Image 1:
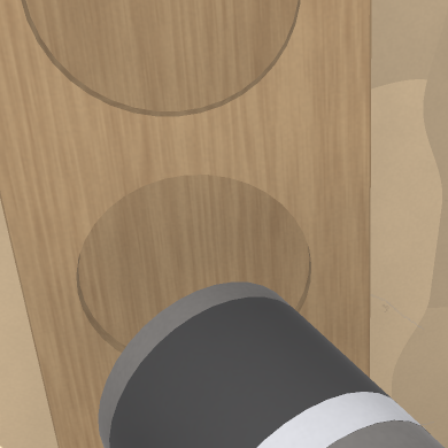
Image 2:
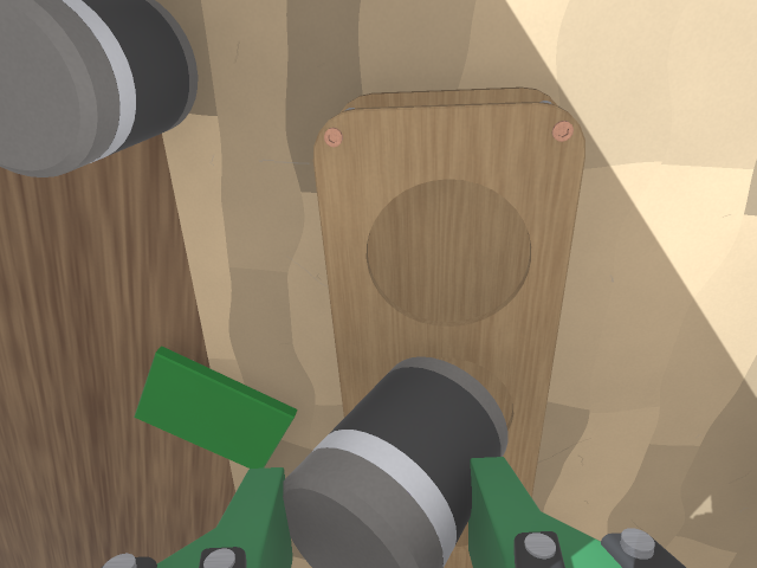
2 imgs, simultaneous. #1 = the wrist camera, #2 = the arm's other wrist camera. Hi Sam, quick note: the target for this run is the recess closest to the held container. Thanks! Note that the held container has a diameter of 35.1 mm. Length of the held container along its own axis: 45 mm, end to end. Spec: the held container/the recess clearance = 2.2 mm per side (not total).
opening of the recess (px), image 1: (197, 279)
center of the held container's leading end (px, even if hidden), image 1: (201, 373)
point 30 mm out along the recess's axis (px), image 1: (198, 410)
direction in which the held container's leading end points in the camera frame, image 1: [-0.58, -0.31, 0.75]
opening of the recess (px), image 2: (444, 411)
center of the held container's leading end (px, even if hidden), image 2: (445, 410)
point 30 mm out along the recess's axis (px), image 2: (442, 501)
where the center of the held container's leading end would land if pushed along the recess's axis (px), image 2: (446, 382)
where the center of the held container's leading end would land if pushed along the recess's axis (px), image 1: (200, 330)
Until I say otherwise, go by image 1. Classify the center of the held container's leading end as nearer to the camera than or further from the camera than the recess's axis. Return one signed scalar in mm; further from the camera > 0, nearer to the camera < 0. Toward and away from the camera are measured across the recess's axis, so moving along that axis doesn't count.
11
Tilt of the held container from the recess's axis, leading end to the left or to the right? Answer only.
left
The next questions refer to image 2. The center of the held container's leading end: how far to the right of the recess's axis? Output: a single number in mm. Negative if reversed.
0
